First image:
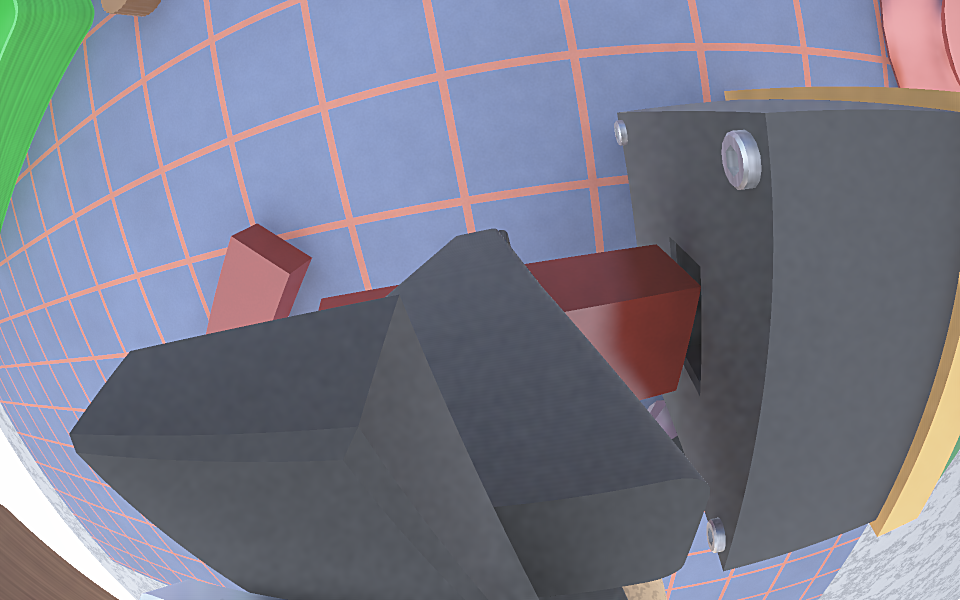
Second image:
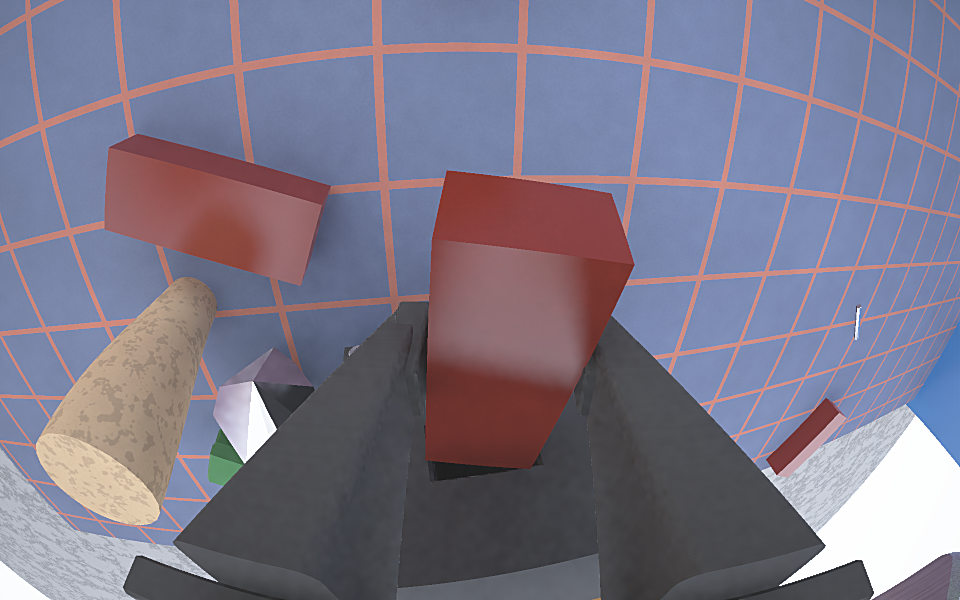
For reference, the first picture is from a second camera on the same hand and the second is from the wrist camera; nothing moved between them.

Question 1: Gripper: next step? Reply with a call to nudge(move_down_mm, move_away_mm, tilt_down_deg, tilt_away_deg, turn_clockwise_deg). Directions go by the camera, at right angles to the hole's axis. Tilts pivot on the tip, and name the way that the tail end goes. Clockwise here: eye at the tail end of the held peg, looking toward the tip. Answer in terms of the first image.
nudge(-0.1, -0.2, -2, 16, -12)
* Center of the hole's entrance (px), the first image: (686, 314)
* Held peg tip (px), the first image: (668, 318)
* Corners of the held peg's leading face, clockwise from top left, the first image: (656, 244), (701, 286), (676, 390), (642, 342)
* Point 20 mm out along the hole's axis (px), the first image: (591, 331)
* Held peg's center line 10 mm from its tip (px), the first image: (624, 327)
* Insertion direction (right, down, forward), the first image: [0.97, -0.16, -0.19]
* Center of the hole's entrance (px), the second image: (481, 444)
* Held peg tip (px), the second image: (479, 434)
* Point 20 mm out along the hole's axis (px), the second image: (478, 389)
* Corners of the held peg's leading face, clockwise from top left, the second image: (432, 400), (529, 410), (530, 469), (425, 460)
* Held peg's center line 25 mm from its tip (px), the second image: (493, 380)
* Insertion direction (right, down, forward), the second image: [0.03, 0.83, 0.55]
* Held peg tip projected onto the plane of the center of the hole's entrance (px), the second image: (480, 444)
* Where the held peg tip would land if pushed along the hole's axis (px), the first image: (686, 315)
